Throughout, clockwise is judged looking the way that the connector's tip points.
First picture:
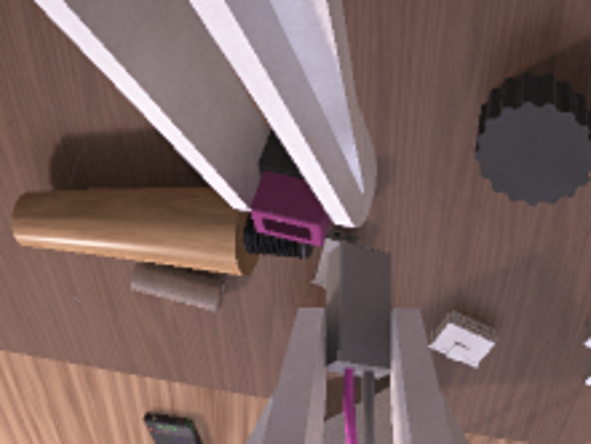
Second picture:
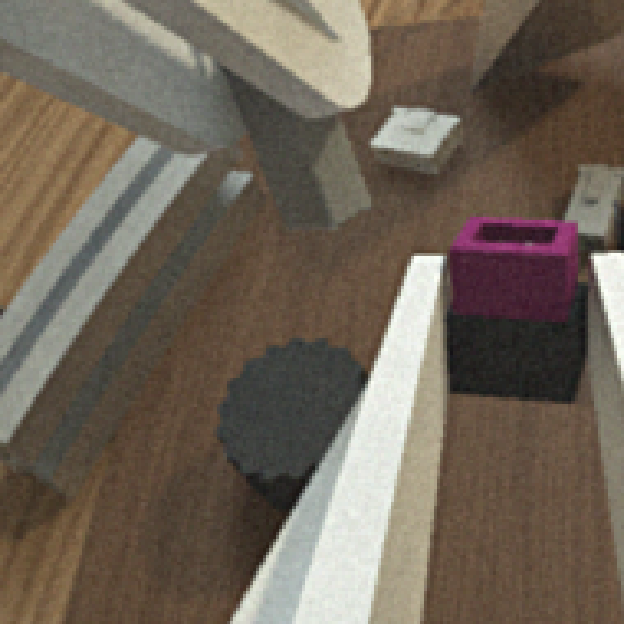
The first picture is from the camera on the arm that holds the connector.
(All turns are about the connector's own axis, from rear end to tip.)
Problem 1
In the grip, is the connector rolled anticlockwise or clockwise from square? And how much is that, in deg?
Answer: 29° clockwise
